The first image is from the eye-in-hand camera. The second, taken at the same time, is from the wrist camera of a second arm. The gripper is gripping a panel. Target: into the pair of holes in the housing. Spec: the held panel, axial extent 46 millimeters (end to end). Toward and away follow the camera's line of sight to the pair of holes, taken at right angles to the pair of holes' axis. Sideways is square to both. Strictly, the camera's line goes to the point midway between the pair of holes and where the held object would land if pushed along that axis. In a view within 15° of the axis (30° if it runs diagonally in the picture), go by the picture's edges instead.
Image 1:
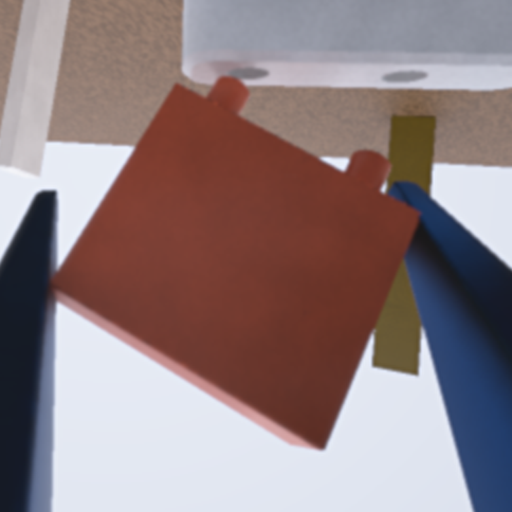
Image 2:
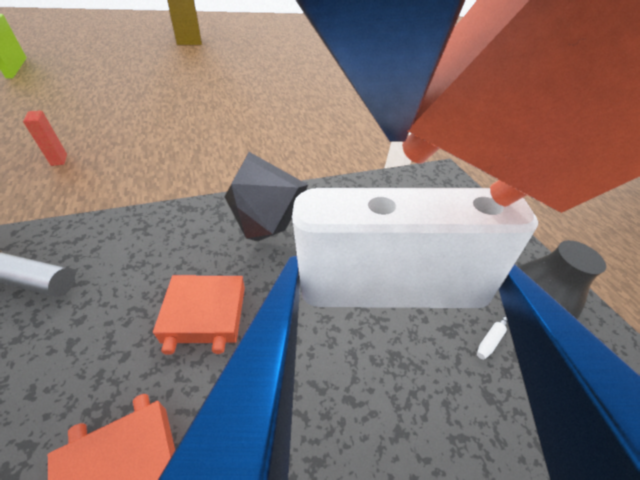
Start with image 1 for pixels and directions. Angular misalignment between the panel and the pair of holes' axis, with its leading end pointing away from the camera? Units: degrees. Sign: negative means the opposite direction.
23
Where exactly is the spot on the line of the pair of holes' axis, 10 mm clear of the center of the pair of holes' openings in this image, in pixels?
(325, 132)
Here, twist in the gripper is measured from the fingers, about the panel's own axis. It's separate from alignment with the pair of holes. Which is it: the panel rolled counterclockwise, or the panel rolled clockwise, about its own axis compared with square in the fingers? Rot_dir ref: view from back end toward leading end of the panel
clockwise
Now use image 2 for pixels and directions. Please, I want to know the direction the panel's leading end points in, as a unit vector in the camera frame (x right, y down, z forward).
[-0.44, 0.42, 0.79]
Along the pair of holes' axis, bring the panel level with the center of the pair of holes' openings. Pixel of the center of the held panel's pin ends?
(448, 202)
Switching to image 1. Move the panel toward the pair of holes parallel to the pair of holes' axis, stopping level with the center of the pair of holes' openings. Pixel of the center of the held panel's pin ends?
(301, 76)
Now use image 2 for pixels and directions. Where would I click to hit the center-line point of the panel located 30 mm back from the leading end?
(603, 67)
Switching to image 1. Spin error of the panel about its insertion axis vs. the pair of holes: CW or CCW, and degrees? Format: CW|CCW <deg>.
CW 3
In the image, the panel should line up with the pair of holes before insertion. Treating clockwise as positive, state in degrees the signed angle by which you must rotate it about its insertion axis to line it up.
-3°
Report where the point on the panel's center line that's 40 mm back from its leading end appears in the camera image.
(194, 328)
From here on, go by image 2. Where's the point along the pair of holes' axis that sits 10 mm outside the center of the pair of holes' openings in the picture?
(444, 171)
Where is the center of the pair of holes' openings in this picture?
(434, 205)
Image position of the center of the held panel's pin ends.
(457, 176)
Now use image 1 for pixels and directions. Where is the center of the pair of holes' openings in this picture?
(325, 75)
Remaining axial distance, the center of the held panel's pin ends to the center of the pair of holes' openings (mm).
8.0 mm
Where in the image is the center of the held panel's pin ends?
(301, 121)
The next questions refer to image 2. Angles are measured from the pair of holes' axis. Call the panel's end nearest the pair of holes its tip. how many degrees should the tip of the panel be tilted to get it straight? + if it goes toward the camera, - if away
+4°
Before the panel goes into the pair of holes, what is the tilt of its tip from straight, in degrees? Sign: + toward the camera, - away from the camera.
-4°
